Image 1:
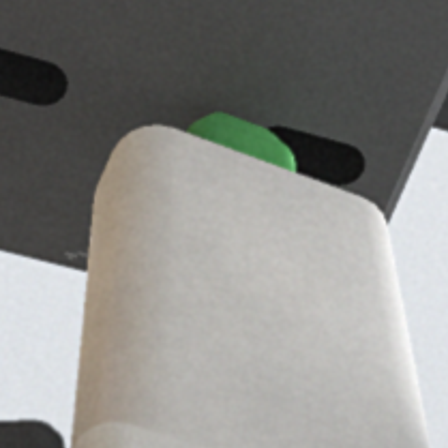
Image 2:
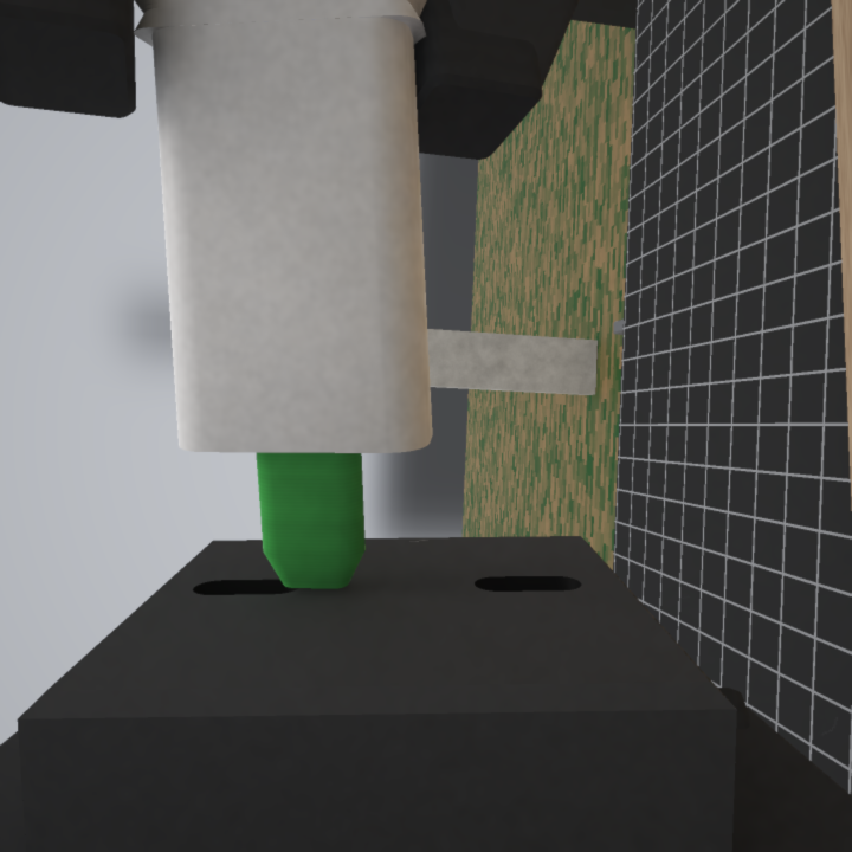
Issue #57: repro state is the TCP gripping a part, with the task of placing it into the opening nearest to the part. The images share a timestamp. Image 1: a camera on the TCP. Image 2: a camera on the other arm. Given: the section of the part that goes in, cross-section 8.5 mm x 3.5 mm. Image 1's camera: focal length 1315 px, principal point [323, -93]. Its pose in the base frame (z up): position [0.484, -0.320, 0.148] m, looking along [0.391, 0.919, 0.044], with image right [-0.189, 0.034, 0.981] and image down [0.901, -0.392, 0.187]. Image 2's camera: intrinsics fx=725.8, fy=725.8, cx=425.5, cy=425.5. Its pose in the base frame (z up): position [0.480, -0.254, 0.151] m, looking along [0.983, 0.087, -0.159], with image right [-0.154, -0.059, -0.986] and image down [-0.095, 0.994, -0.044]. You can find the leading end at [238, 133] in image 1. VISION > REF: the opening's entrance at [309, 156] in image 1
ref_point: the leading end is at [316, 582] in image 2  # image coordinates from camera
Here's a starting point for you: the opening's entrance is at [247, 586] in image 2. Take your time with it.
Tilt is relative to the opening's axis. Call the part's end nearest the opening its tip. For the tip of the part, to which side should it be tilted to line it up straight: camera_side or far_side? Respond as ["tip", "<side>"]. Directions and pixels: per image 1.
["tip", "camera_side"]
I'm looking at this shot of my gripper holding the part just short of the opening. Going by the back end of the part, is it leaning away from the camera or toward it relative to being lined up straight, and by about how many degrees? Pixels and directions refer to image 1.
Toward the camera, 7°
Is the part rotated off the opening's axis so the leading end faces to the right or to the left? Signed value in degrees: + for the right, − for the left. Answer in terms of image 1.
-3
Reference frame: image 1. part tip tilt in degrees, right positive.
-3
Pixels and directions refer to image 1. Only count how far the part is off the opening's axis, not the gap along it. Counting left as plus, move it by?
-5 mm
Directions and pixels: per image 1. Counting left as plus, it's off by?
5 mm
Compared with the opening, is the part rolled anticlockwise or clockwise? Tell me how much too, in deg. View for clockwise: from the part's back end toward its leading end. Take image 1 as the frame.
clockwise, 6 deg
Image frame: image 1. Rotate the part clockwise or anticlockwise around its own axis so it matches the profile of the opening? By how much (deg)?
anticlockwise, 6 deg
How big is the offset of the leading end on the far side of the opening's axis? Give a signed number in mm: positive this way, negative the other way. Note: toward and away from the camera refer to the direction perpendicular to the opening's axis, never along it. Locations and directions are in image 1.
-2
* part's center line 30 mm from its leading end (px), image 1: [251, 384]
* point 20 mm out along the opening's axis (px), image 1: [316, 337]
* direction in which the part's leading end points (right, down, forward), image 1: [-0.09, -0.29, 0.95]
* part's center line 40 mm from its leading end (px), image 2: [286, 63]
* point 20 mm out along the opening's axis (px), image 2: [239, 349]
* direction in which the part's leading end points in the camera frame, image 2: [0.02, 0.97, 0.22]
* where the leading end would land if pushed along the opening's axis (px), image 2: [316, 588]
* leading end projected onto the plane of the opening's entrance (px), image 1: [238, 129]
